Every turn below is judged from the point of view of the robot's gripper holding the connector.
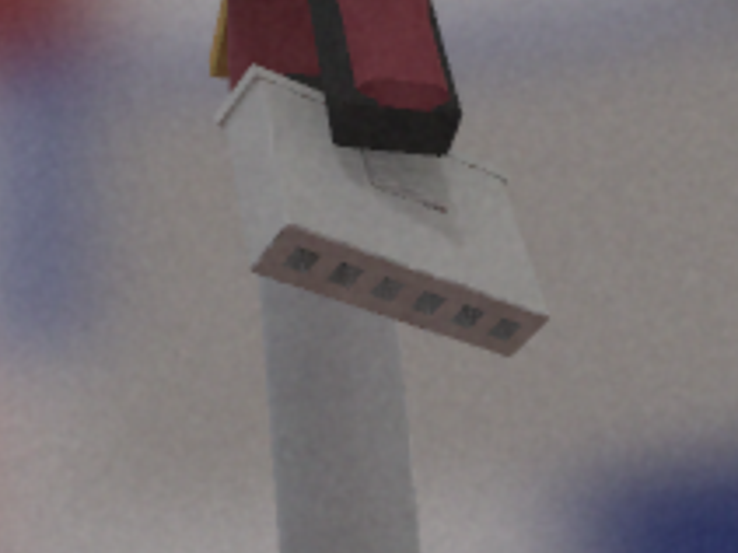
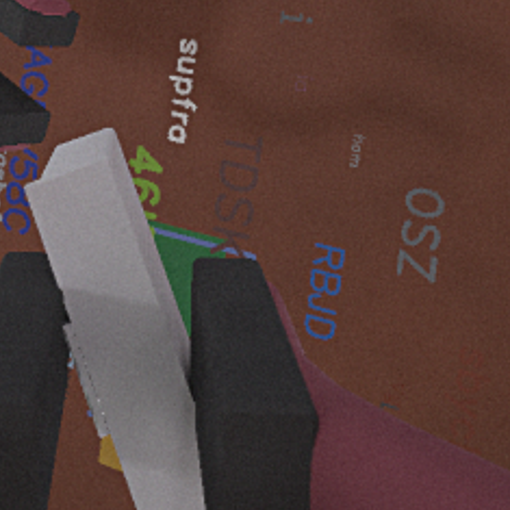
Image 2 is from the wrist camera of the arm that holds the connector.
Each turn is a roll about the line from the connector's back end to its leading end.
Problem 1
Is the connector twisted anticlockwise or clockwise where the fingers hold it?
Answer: Anticlockwise
